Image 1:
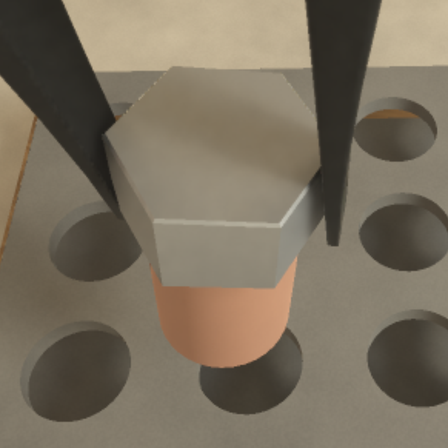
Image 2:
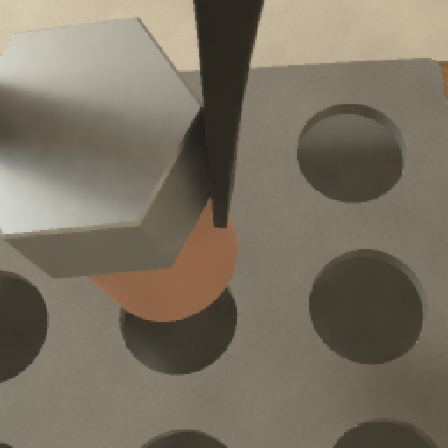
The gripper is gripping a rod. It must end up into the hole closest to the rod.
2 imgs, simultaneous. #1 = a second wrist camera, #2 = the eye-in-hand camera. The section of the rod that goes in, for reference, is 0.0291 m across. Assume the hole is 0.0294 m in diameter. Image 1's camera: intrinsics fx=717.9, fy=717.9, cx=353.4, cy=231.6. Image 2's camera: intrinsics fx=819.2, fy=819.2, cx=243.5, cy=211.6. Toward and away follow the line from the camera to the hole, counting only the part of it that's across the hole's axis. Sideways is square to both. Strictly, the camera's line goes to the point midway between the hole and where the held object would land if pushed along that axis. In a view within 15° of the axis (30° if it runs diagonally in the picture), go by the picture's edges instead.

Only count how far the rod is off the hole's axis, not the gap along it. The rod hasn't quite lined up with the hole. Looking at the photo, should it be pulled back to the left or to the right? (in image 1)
It should be pulled back to the right.
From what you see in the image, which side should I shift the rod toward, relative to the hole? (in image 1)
The right
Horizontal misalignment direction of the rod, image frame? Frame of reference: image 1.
left
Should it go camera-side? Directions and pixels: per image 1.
No.
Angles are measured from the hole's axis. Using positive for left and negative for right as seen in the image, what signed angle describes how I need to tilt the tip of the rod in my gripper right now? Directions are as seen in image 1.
-7°
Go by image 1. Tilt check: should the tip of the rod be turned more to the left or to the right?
right
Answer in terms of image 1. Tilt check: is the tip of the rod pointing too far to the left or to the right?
left
